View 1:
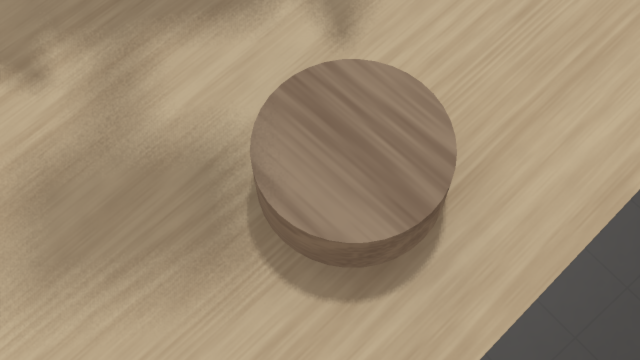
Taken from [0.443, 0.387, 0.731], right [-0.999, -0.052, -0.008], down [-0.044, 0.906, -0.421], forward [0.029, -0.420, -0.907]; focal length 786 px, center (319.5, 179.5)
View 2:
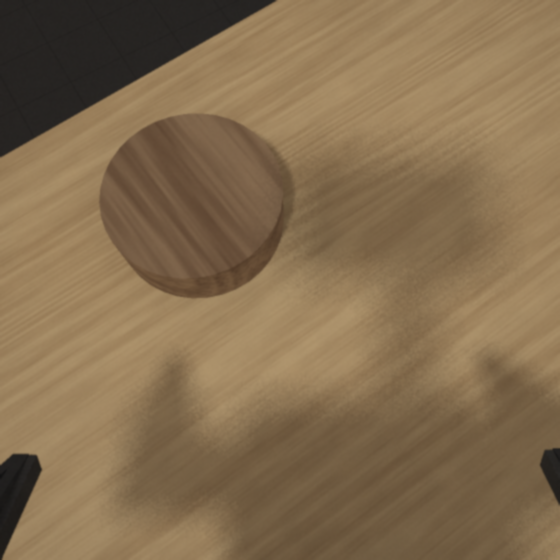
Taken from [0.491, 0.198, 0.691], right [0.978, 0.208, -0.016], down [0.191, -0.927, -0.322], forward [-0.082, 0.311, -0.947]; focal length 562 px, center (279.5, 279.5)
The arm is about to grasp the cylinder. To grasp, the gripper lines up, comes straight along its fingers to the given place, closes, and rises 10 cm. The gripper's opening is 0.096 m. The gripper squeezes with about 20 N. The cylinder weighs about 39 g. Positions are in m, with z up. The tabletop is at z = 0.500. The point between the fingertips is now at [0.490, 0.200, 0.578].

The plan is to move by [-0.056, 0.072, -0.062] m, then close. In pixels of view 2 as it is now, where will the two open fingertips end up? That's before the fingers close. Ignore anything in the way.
[34, 214] and [313, 209]

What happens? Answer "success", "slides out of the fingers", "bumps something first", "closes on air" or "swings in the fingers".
success
